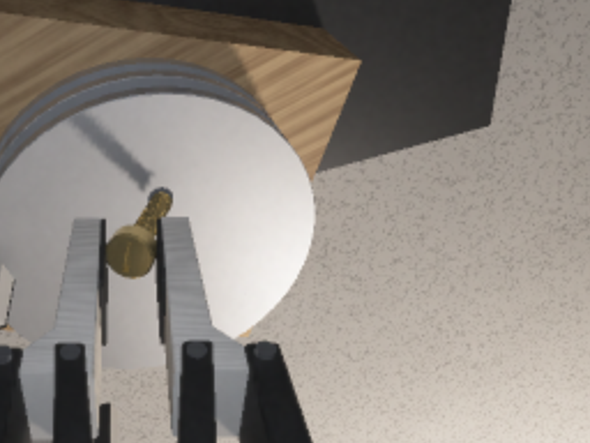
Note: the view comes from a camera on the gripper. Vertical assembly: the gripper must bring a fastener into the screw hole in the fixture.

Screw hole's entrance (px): x=160, y=198
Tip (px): x=161, y=201
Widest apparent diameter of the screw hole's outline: 26 px
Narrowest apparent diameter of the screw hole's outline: 21 px
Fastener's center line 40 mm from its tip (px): x=131, y=251
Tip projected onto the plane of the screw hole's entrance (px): x=160, y=196
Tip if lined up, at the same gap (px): x=162, y=203
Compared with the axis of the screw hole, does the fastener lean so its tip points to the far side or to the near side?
Far side
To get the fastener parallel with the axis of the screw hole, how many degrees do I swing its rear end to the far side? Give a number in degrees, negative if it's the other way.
18
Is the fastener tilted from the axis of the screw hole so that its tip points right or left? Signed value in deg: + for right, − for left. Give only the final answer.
20
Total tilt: 26°
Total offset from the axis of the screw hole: 0.9 mm
